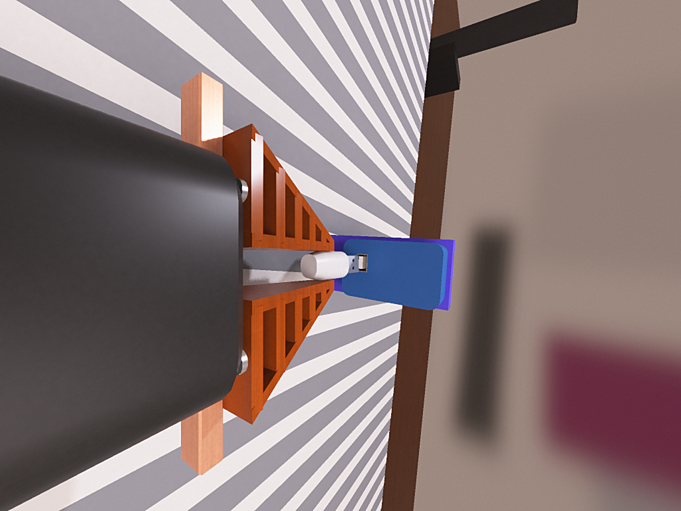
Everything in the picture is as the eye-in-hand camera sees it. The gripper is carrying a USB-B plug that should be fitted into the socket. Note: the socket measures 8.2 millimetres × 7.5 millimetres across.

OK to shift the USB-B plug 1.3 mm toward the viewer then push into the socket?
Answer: No. Tilt the USB-B plug's rear end 2° toward the bottom of the picture, pivoting on its tip. Turn it 4° clockwise, as seen from its rear end. Then make that move, and guide it straight in.
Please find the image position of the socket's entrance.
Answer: [359, 262]
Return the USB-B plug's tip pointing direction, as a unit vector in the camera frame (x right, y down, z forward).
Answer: [0.54, 0.00, 0.84]
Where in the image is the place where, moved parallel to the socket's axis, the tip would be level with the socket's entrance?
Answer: [357, 263]
